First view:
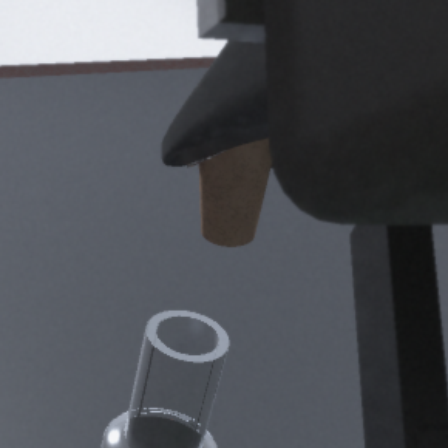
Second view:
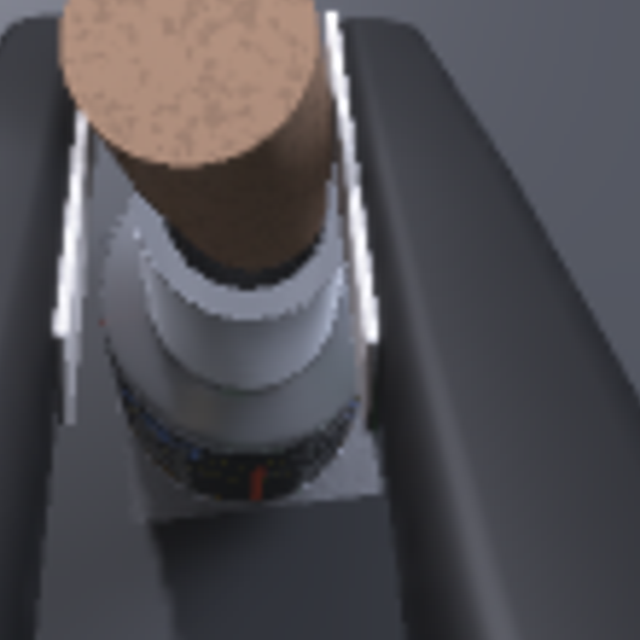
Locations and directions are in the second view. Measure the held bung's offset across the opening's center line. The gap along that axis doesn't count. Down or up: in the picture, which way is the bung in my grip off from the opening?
down

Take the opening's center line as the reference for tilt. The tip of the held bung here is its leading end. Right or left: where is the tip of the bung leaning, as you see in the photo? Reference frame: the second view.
right

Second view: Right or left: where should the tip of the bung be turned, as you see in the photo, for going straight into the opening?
left

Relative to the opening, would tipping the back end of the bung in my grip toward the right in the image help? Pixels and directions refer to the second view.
Yes
